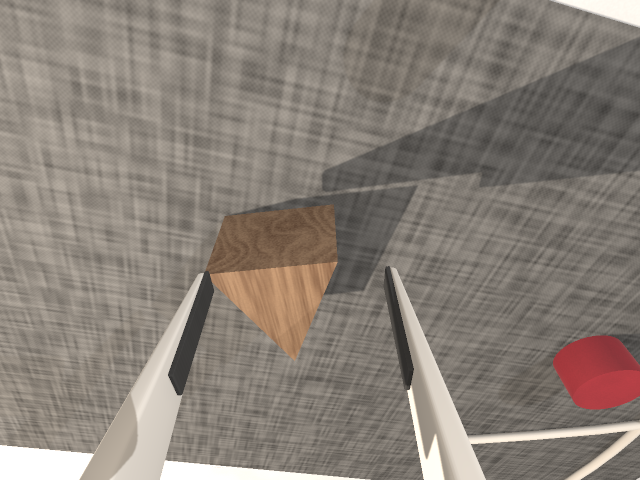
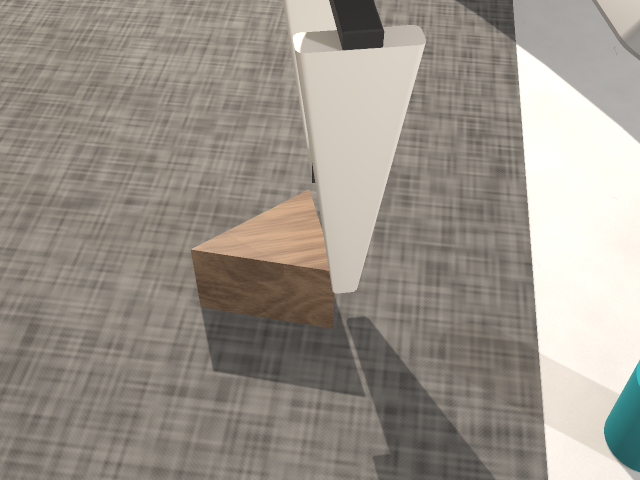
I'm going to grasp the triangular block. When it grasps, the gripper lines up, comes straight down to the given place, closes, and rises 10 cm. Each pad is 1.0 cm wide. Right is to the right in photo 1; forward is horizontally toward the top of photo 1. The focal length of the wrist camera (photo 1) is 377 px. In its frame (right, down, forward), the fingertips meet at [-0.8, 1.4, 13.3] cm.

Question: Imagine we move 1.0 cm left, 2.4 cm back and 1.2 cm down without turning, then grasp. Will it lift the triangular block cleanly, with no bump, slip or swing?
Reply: Yes.

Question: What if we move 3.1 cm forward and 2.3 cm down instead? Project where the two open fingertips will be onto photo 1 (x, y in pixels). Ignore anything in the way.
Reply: [210, 171] and [384, 165]
